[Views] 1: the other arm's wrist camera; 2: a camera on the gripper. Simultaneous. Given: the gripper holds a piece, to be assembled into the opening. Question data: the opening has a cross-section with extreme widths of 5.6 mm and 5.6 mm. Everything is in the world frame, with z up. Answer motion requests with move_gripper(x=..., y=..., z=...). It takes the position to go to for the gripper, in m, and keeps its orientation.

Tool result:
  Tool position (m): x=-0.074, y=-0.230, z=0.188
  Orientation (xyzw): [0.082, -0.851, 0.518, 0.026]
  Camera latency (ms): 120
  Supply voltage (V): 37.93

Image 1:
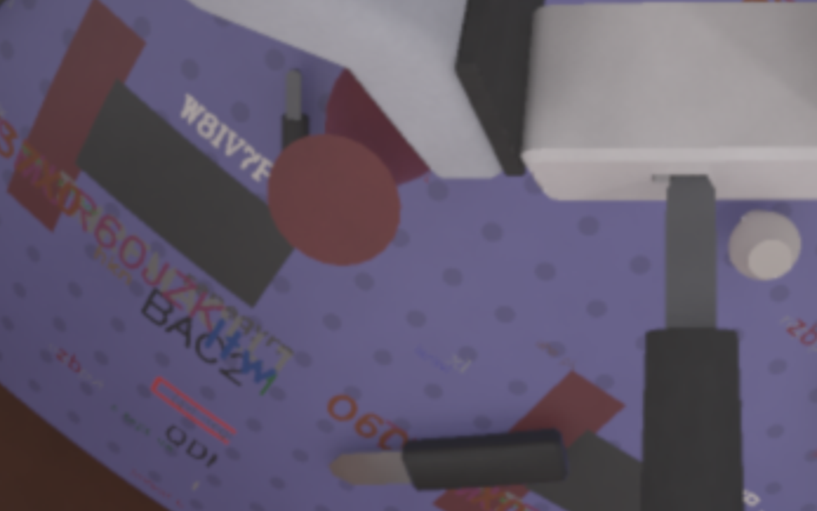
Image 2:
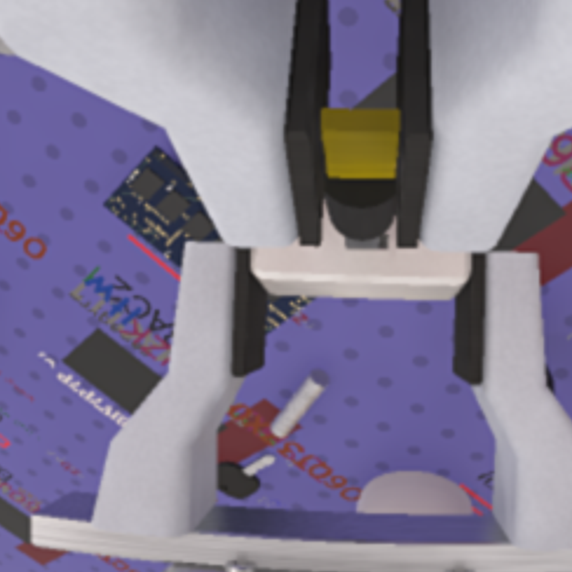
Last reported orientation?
[0.082, -0.851, 0.518, 0.026]
